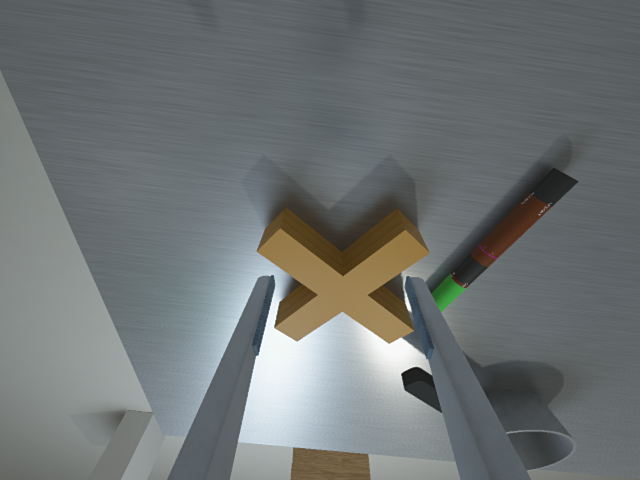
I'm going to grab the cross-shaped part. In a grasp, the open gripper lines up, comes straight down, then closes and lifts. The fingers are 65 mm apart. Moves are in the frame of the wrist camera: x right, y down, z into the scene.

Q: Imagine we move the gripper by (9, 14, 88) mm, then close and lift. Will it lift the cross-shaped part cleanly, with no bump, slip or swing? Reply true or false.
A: true

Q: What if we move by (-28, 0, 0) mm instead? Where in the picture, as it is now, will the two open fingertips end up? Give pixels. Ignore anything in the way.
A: (219, 280) and (348, 281)

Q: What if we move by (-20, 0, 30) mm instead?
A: (249, 273) and (356, 274)

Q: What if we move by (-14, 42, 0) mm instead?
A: (248, 363) and (377, 365)

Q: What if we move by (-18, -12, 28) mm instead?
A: (252, 253) and (360, 254)

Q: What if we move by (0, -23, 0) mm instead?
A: (274, 235) and (405, 235)

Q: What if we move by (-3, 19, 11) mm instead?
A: (272, 312) and (393, 314)

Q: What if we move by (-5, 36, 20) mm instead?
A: (272, 337) and (386, 339)
